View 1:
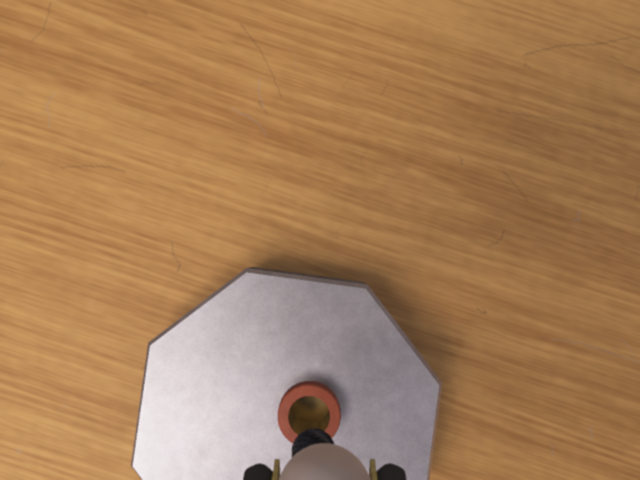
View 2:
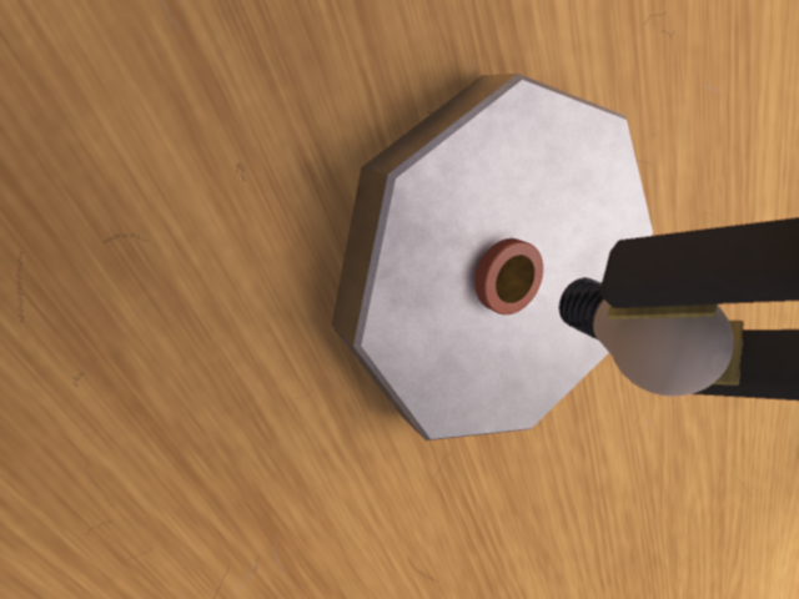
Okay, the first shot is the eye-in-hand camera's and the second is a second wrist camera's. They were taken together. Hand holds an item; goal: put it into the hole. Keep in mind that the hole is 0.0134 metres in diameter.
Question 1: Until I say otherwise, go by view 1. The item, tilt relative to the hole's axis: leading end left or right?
Left
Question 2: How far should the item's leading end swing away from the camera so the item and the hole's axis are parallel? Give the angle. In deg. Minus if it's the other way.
-4.5
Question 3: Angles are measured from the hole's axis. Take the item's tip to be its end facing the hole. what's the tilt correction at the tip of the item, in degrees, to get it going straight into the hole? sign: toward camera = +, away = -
+4.5°
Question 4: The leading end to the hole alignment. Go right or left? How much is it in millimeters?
Left, 1.9 mm
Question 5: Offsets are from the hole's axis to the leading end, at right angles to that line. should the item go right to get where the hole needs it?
no
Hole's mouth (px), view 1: x=309, y=416
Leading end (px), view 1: x=312, y=450
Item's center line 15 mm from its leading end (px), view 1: x=319, y=475
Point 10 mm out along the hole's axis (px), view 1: x=307, y=430
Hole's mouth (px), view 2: x=515, y=279
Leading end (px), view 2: x=578, y=301
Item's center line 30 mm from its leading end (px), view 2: x=691, y=350
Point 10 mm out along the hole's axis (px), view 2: x=542, y=290
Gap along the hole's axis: 22.5 mm
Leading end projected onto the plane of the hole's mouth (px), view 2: x=513, y=274
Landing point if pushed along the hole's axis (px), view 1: x=314, y=417
